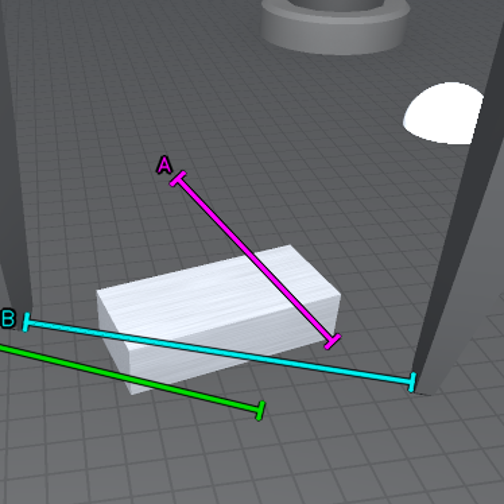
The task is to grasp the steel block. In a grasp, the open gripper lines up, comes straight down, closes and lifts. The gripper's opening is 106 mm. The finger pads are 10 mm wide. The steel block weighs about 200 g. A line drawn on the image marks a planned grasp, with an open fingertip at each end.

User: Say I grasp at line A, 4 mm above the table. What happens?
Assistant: It slips out as the fingers close.
